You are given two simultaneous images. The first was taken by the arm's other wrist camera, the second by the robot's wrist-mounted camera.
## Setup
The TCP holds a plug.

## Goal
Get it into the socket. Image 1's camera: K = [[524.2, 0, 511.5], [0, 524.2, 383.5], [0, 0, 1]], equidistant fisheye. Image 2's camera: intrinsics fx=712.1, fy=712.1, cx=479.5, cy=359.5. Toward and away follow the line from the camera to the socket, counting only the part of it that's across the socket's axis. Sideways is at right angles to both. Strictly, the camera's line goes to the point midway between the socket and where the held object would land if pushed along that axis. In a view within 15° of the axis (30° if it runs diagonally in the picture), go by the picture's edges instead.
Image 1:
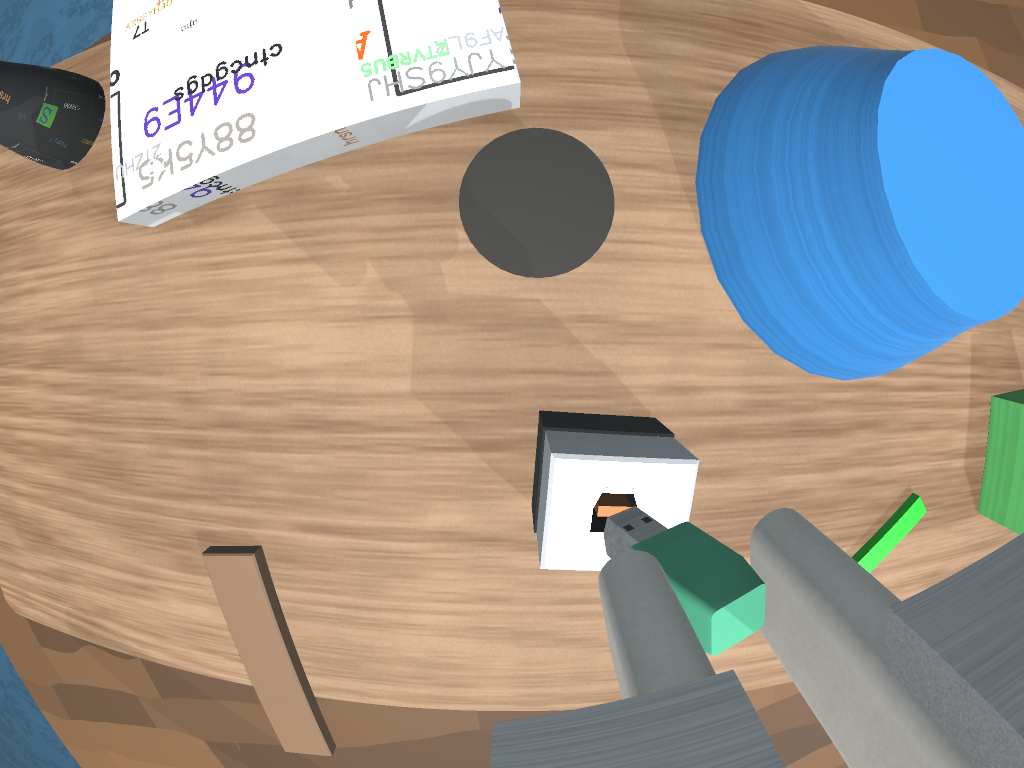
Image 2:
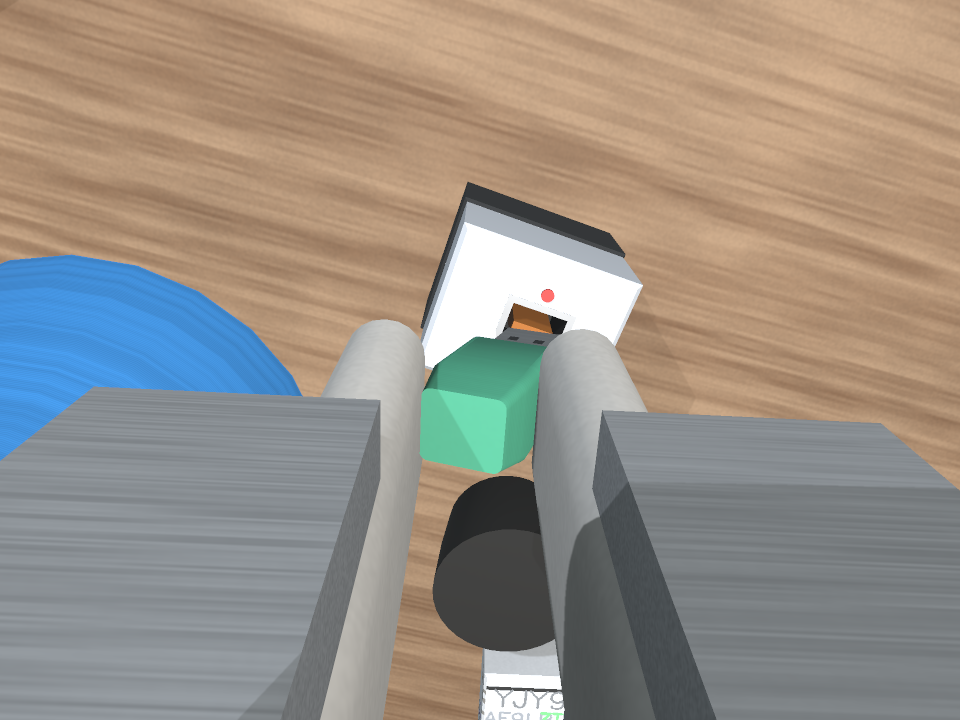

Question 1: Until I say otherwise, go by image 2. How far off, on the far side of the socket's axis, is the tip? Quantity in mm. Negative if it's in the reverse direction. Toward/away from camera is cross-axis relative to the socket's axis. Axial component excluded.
0
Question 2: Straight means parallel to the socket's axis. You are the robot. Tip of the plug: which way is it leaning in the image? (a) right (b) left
a
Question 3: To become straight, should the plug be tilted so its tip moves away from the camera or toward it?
It should be tilted so its tip moves toward the camera.
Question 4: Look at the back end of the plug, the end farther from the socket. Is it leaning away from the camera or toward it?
Toward it
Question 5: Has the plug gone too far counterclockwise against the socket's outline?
Yes
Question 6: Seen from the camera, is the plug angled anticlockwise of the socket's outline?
Yes
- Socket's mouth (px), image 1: (615, 513)
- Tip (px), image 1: (623, 528)
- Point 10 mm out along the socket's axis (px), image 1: (625, 535)
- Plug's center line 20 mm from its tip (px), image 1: (690, 582)
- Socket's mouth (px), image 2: (531, 335)
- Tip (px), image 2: (533, 355)
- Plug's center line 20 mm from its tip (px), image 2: (493, 397)
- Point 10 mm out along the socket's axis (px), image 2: (535, 360)
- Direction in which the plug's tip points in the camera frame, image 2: [0.31, -0.26, 0.92]
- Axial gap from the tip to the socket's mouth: 8 mm
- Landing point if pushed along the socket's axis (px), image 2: (530, 337)
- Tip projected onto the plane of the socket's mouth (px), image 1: (615, 512)
